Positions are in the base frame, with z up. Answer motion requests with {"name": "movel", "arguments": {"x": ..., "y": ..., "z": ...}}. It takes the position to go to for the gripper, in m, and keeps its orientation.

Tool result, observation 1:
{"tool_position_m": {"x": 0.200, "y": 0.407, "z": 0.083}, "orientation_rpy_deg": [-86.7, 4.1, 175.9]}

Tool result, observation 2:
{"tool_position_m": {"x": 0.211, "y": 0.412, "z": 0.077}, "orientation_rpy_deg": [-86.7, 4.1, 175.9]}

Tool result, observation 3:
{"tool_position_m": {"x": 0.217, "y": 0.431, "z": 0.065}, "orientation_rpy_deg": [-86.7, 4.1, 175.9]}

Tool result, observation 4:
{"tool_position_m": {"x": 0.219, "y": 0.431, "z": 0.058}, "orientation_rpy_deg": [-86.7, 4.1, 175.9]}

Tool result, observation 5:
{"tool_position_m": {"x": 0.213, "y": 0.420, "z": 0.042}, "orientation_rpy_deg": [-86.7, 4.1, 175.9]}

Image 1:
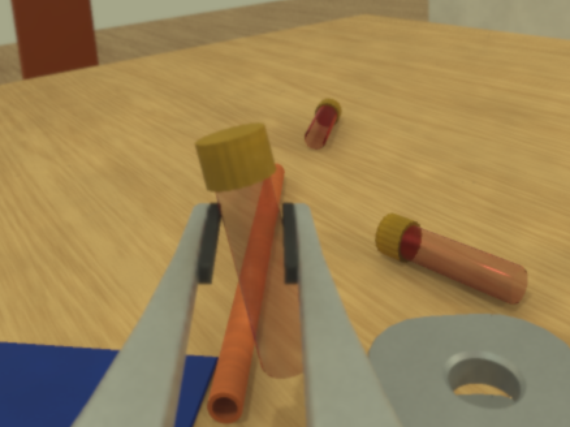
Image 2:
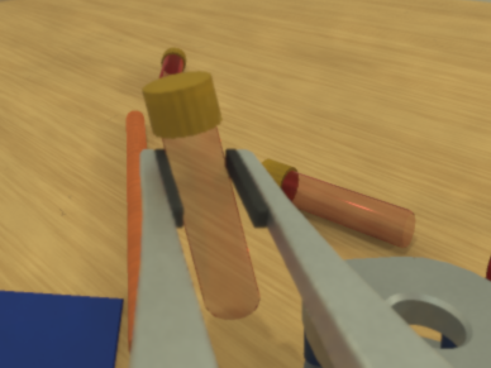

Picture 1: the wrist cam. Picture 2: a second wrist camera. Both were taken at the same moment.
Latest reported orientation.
[-86.7, 4.1, 175.9]
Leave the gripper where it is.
{"name": "movel", "arguments": {"x": 0.213, "y": 0.420, "z": 0.042}}
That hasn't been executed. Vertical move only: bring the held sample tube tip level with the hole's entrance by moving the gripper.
{"name": "movel", "arguments": {"x": 0.213, "y": 0.420, "z": 0.040}}
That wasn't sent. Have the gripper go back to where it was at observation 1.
{"name": "movel", "arguments": {"x": 0.200, "y": 0.407, "z": 0.083}}
